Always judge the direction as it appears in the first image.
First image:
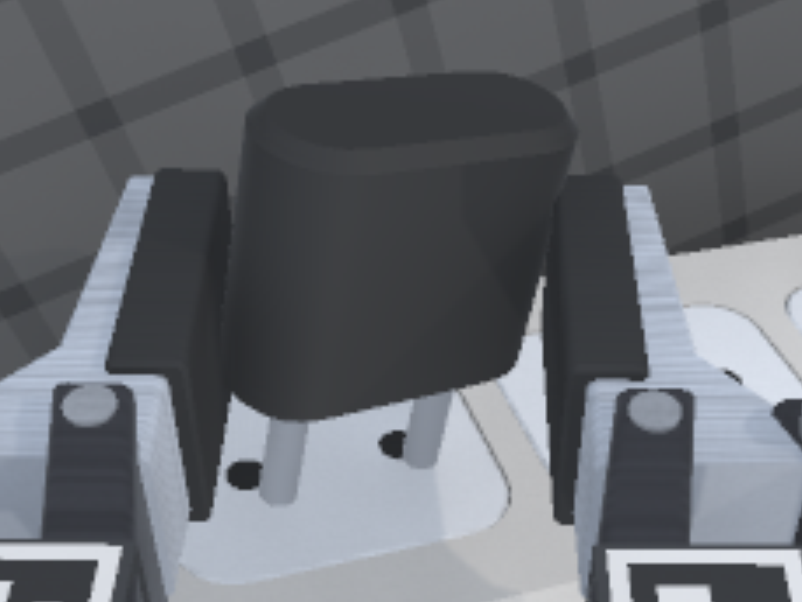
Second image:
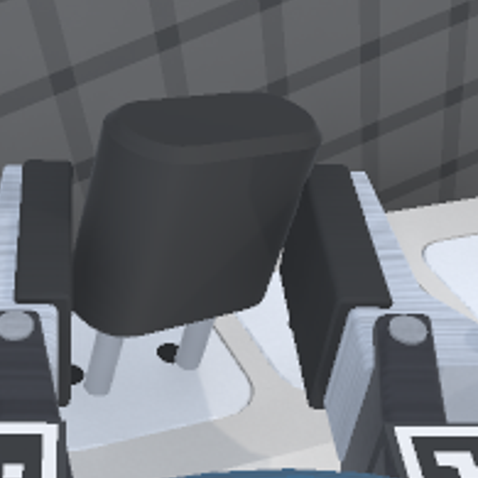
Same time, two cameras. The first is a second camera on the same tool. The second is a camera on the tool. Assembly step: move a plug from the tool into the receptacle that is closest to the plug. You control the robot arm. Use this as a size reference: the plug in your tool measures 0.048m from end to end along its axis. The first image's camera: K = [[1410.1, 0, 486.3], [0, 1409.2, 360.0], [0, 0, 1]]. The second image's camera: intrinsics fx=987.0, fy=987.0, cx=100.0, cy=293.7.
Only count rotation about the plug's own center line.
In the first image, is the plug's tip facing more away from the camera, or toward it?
Away

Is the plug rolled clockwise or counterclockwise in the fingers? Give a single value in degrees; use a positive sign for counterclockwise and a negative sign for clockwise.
+32

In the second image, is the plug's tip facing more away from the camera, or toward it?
Away

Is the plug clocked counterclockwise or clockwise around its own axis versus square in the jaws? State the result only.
Counterclockwise
